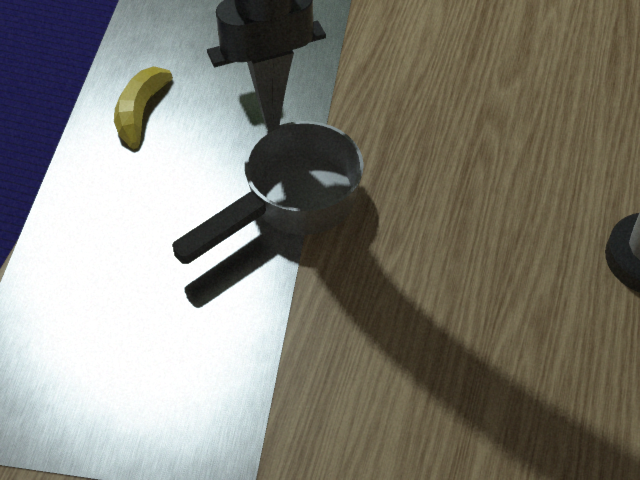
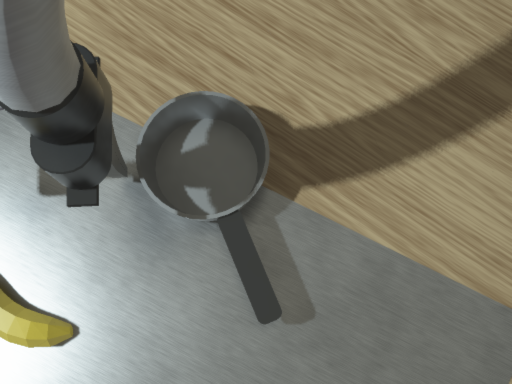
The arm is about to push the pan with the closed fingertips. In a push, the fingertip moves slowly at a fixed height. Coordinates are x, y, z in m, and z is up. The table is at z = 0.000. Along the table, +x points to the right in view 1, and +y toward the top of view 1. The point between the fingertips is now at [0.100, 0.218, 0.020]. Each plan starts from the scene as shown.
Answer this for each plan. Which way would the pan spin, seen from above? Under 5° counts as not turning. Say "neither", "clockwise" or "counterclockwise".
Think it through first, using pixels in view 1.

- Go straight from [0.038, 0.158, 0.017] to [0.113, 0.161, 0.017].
Center of mass: [298, 187]
Path: [211, 175] to [283, 172]
Looking along the push, its line passes 0.021 m left of the center of mass.
Pushing on the left turns it clockwise.
Answer: clockwise

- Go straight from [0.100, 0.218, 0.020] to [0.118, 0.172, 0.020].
Center of mass: [298, 187]
Path: [272, 131] to [287, 163]
The line of the push goes through the center of mass.
That leaves almost no lever to turn it.
Answer: neither
